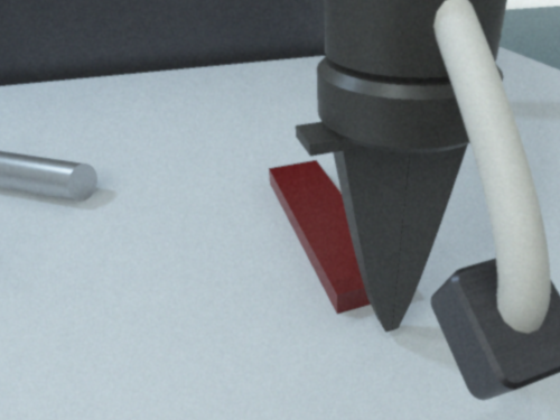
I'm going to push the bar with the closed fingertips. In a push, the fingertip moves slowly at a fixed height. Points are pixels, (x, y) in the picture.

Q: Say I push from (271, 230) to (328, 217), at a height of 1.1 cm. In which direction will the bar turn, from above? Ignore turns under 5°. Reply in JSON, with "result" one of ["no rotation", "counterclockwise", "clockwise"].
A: {"result": "no rotation"}
